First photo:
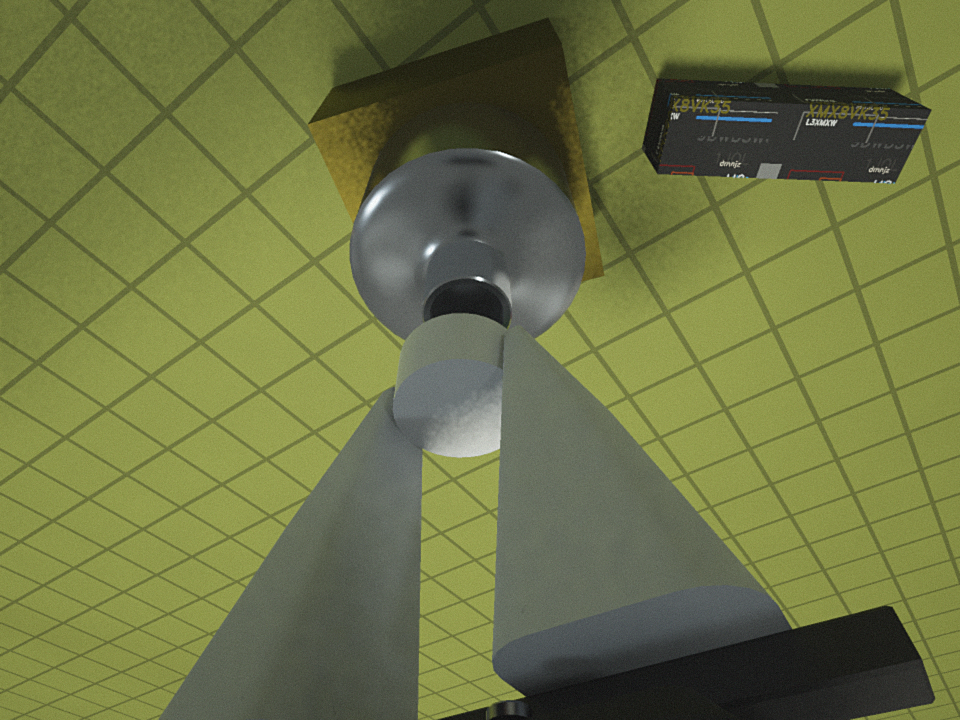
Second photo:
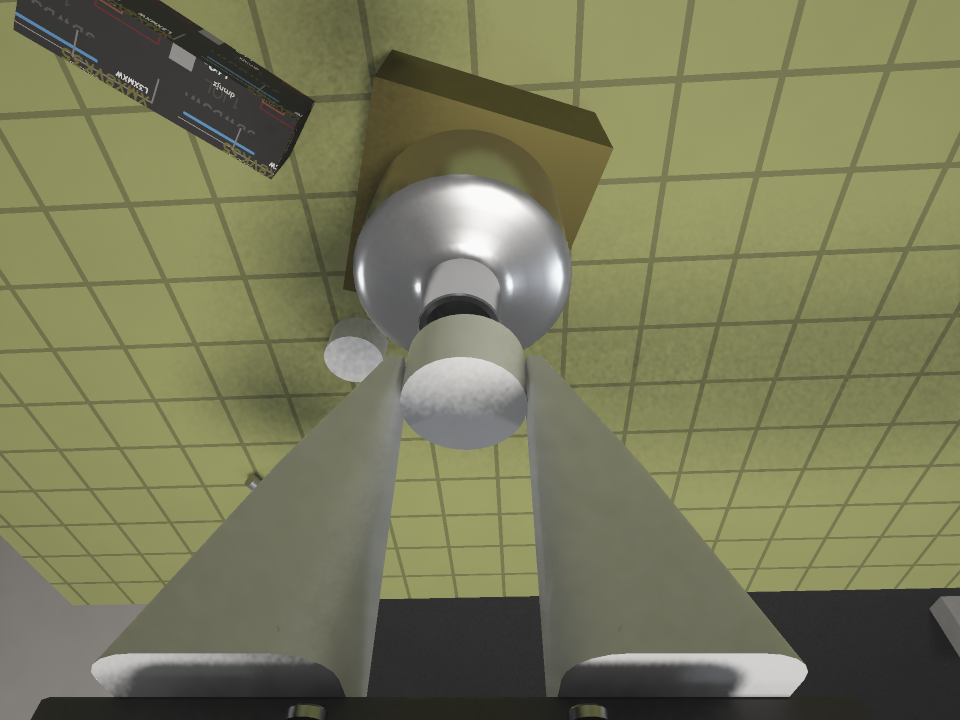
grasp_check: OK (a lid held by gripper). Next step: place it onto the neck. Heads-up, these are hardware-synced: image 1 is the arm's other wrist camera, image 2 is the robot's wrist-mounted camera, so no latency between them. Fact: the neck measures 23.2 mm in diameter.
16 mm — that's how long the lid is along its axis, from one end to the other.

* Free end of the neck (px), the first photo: (467, 316)
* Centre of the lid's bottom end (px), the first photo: (461, 363)
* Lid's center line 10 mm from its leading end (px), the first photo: (461, 391)
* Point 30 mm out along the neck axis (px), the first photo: (465, 395)
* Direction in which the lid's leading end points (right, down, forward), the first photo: [-0.02, -0.63, 0.78]
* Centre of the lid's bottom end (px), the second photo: (466, 361)
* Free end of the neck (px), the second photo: (459, 329)
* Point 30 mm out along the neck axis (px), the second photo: (454, 405)
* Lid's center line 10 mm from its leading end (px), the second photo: (464, 387)
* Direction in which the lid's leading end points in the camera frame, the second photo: [0.02, -0.63, 0.78]
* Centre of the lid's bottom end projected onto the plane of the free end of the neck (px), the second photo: (468, 324)
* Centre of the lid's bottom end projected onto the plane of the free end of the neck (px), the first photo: (462, 324)

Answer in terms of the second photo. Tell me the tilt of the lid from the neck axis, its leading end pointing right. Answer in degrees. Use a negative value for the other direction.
1

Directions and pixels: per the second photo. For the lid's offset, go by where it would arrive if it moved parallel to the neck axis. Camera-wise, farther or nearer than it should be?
Nearer

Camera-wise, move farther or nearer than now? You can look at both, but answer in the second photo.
Farther

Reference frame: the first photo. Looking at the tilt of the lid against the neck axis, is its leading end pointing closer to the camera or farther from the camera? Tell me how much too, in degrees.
0°
